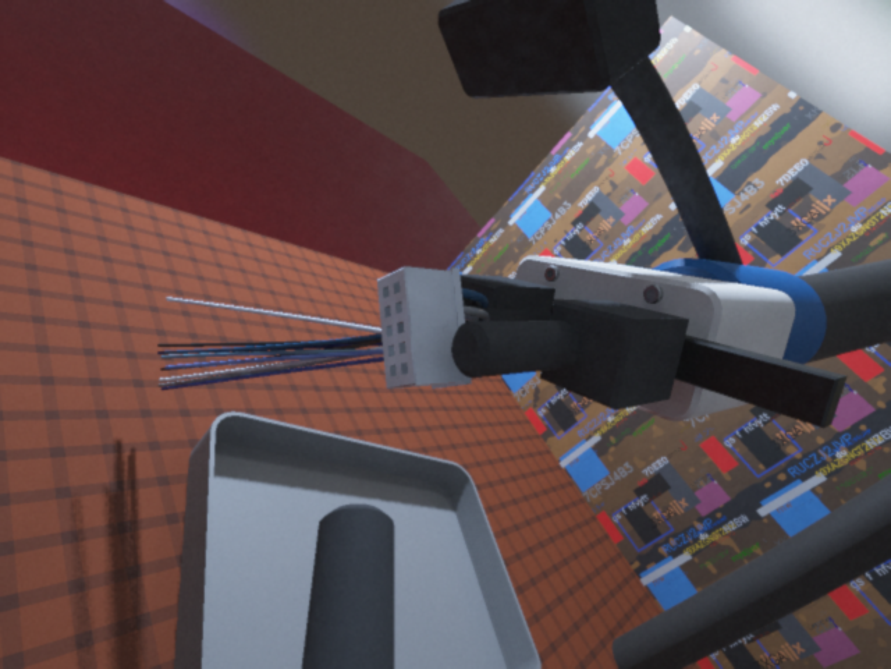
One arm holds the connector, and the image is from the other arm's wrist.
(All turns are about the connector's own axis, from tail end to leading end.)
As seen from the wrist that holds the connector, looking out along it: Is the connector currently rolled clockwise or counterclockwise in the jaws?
Clockwise

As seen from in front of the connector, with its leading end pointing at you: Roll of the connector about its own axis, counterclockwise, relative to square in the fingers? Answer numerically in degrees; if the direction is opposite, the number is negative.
24

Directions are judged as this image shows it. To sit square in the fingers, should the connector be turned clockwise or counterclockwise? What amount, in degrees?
Clockwise, 24°
